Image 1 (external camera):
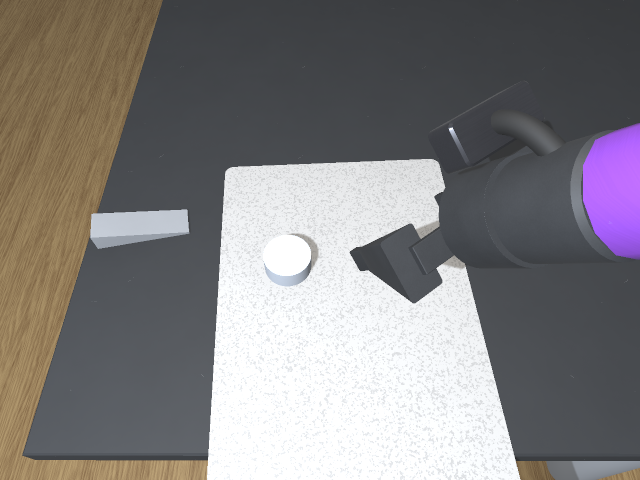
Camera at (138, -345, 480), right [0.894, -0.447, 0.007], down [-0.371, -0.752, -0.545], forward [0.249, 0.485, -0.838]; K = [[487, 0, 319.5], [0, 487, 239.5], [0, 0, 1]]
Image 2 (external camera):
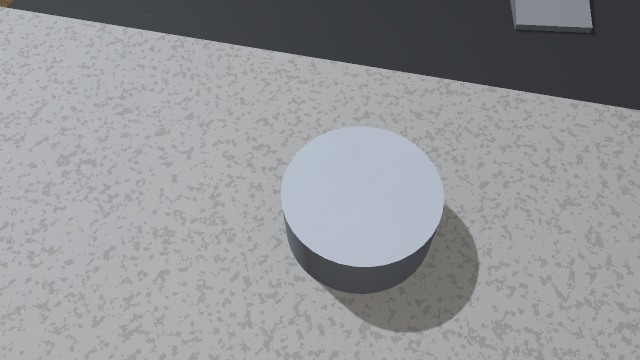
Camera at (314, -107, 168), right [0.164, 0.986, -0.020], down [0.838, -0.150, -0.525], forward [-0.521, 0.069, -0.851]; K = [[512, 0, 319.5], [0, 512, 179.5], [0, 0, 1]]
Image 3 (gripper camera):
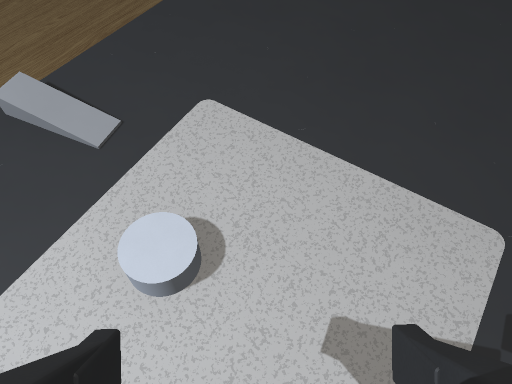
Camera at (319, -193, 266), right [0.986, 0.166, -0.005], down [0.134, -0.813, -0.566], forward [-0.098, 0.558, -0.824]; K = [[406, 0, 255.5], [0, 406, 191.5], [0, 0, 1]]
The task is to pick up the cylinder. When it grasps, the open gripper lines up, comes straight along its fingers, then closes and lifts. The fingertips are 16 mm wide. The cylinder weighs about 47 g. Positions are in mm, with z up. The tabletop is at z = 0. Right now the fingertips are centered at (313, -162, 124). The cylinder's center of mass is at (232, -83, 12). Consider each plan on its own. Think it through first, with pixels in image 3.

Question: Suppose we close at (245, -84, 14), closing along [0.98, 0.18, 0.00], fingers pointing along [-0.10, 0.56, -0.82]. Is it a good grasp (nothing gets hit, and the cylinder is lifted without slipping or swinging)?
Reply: Open fingertips: (111, 256) and (243, 254)
Their height above the table: 14 mm
Way in: clear.
The fingers overlap it by 18 mm from their tips.
Width at the pads: 52 mm
Once gripped, the pads press on it head-on.
Weight: about 47 g
Center of mass: (161, 253)
The pads can hold that.
Answer: Yes

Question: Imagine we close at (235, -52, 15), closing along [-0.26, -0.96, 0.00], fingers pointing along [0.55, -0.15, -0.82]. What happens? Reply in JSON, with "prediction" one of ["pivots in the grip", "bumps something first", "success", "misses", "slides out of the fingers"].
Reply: Open fingertips: (142, 266) and (207, 169)
Their height above the table: 15 mm
Way in: a finger hits the cylinder at (117, 252).
Answer: {"prediction": "bumps something first"}
